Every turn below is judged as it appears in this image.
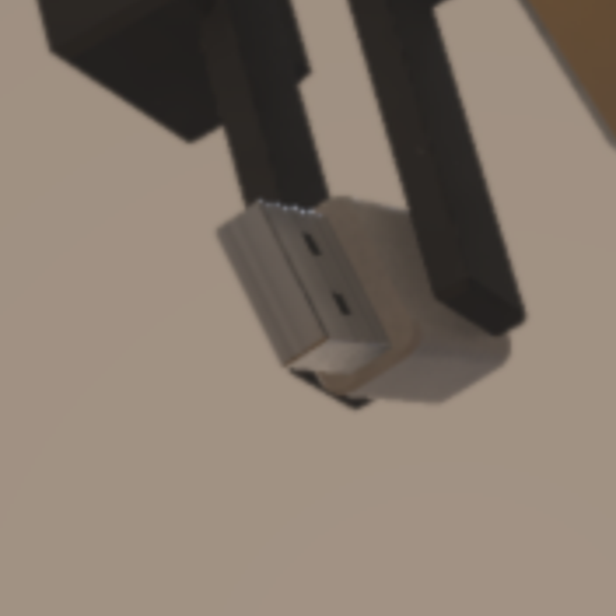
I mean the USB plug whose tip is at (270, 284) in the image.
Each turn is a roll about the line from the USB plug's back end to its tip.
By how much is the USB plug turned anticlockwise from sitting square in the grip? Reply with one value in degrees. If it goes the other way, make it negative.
4.6

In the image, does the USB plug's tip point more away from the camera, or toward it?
Toward
